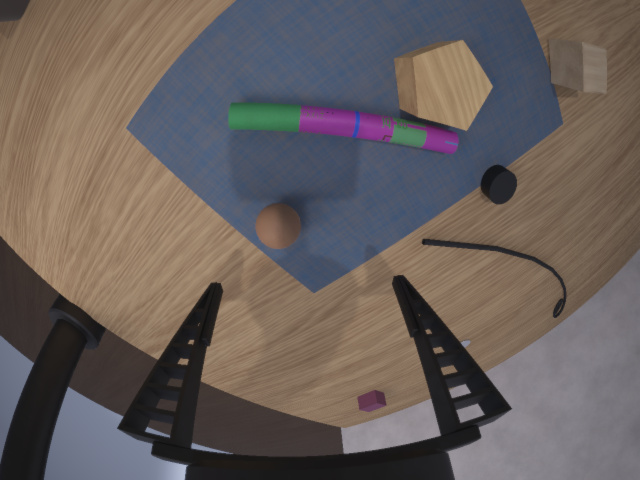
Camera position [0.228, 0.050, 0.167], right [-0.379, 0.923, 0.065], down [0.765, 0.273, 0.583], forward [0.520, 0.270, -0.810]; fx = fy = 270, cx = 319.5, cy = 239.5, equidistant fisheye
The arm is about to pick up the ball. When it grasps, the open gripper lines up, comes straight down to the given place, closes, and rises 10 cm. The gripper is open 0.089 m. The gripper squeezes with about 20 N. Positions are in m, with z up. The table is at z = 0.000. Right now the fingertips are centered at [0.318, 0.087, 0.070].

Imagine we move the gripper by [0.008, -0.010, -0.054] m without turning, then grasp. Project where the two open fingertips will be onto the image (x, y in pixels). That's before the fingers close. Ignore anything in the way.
[223, 234] and [353, 229]

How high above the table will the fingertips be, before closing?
0.016 m

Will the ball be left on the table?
No.

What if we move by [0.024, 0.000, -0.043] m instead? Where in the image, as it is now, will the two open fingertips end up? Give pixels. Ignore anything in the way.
[229, 265] and [357, 261]

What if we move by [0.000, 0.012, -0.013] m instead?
[247, 275] and [402, 268]

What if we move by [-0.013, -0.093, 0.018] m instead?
[53, 238] and [203, 228]

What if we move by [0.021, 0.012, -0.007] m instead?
[240, 305] and [388, 299]

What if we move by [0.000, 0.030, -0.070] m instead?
[282, 228] and [399, 224]

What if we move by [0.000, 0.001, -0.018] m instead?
[230, 264] and [385, 258]

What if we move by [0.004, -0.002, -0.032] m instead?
[229, 253] and [373, 248]
